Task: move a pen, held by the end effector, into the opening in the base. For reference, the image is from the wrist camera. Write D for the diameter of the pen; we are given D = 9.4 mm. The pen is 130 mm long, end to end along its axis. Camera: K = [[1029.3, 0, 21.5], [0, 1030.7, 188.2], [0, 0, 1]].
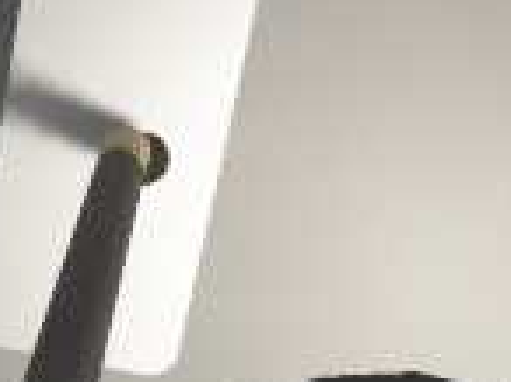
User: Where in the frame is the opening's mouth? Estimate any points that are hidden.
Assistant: (142, 158)
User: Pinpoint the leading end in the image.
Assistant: (126, 146)
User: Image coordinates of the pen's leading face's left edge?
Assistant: (108, 145)
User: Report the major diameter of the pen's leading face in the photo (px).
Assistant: 38 px
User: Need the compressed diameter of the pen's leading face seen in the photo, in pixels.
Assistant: 34 px
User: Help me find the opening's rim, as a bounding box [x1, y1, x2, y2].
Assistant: [114, 131, 170, 186]
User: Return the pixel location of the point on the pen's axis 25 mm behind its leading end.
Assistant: (112, 199)
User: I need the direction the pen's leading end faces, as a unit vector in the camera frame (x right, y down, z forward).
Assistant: [0.19, -0.41, 0.89]
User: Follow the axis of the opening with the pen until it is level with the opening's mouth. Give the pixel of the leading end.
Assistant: (126, 144)
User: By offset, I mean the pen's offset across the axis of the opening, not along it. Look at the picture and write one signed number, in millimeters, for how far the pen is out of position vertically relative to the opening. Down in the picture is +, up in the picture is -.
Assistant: -2.9 mm
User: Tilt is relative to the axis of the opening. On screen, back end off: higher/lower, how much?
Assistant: Lower, 10°
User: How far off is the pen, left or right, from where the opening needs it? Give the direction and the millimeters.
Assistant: 3.2 mm left
